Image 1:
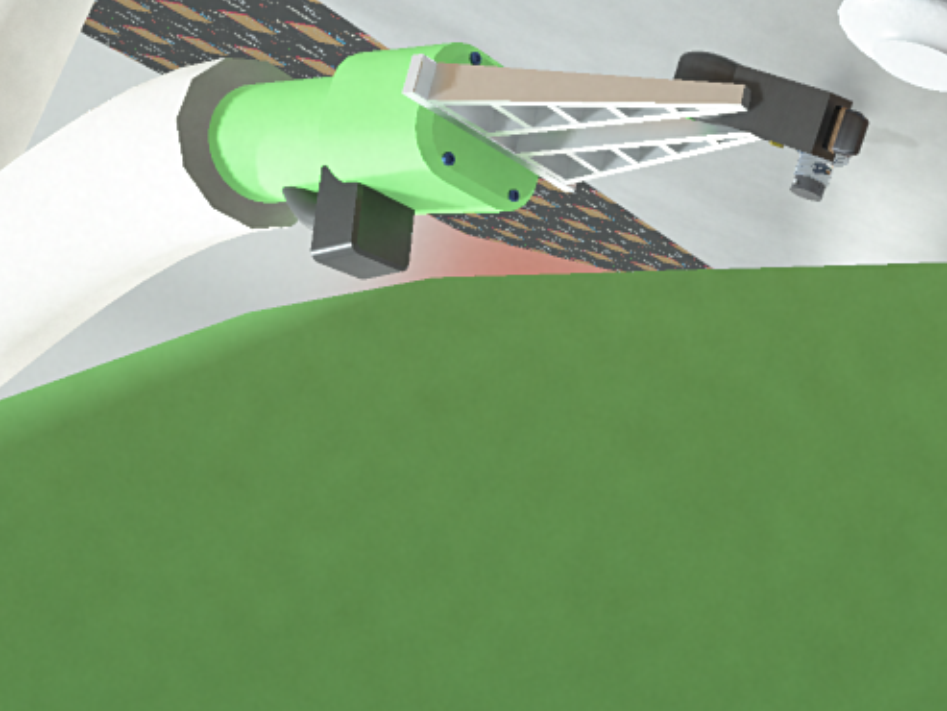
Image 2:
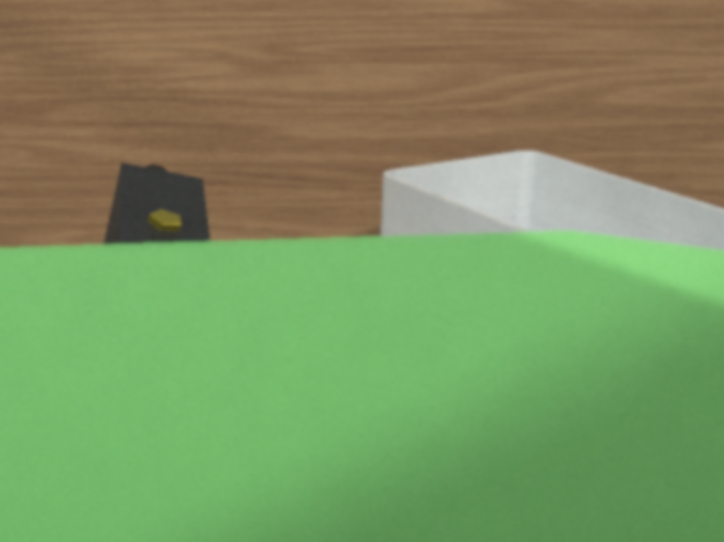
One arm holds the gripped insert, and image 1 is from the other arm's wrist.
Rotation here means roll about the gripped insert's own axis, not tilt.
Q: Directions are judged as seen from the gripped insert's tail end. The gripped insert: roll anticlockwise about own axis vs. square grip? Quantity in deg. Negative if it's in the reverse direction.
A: -13.9
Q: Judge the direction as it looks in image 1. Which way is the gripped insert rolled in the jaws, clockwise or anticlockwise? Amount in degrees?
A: Anticlockwise, 13.9°
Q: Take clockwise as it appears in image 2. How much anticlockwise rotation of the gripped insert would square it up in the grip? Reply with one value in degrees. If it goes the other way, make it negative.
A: +13.9
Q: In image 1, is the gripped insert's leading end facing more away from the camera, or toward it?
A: Toward
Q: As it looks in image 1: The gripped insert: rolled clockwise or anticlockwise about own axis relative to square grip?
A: Anticlockwise
